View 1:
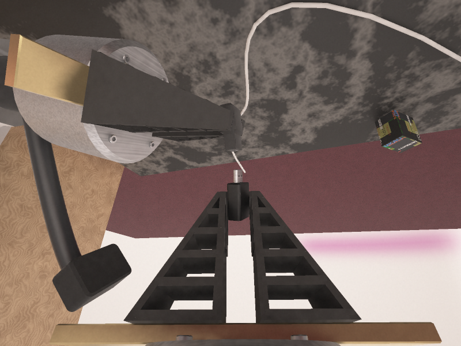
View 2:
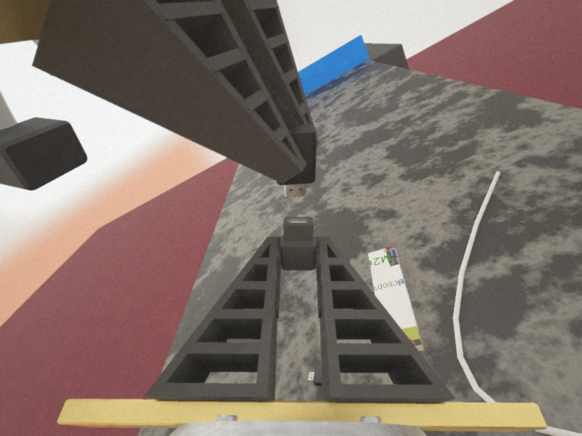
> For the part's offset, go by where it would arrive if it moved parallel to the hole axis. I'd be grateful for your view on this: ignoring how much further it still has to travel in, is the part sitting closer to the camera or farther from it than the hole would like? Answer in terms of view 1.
closer

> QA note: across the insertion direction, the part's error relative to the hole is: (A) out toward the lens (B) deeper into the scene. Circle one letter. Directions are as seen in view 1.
A

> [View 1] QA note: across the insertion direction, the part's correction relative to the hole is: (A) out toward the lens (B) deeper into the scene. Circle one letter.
B

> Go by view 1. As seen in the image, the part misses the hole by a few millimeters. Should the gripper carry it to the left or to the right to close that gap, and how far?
To the left, 0.8 mm

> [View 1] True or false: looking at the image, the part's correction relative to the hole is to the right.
False

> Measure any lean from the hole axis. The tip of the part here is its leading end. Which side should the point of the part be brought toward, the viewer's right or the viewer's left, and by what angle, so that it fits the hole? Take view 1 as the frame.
The viewer's left, 6°

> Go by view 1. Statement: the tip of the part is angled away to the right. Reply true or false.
true

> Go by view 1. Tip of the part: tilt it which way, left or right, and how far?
6° to the left
